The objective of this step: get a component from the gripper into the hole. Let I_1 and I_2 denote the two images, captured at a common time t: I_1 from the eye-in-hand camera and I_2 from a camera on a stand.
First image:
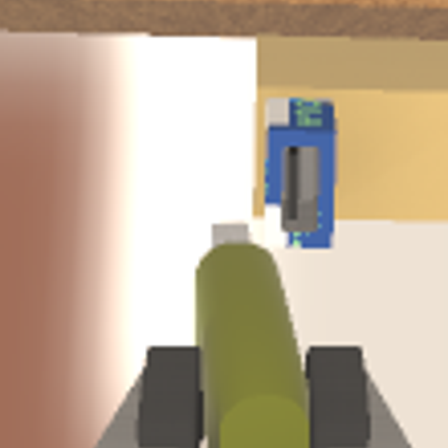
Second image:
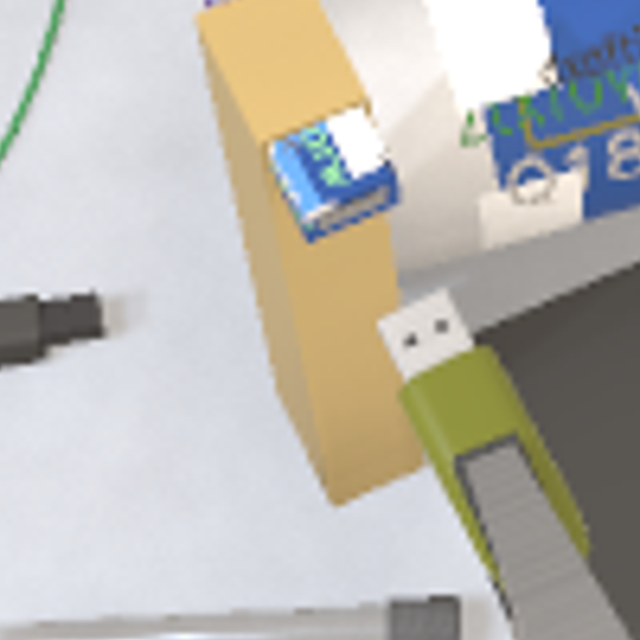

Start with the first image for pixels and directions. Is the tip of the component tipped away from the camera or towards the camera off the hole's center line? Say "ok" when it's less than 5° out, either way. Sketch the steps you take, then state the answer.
If it were straight, the component would be seen about 24° from end-on
It's seen about 23° from end-on
Its tail end leans 24 - 23 = 1° towards the camera, so its tip points away from the camera
Final answer: ok

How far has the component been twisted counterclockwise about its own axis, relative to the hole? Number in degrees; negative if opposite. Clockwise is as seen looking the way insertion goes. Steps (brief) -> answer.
Across its tip, its midline runs from [211, 268] to [247, 267]
Matched to the hole, that would run from [211, 268] to [247, 268]
So it's rolled about 2° counterclockwise
Final answer: 2

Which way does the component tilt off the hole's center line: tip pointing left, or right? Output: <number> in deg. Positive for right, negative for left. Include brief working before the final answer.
Tip at [229, 268]
30 mm back along its center line: [249, 380]
If it were straight, that would be at [223, 385]
The difference has a component of 25.5 px right
At about 9.55 px/mm, that's 25.5 / 9.55 = 2.7 mm
Its tail end leans asin(2.7 / 30) = 5° that way, so its tip points left
Final answer: -5

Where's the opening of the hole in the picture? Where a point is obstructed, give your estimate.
[300, 189]

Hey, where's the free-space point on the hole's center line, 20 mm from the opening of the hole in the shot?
[304, 246]

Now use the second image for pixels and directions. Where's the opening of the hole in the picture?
[352, 208]

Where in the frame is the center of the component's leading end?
[411, 309]

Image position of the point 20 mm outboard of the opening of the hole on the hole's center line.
[402, 305]

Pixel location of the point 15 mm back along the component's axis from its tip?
[452, 388]

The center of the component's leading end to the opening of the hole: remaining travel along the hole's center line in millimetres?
26.3 mm

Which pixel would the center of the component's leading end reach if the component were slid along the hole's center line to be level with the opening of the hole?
[345, 180]

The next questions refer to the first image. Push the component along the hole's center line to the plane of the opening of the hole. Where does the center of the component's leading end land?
[233, 190]
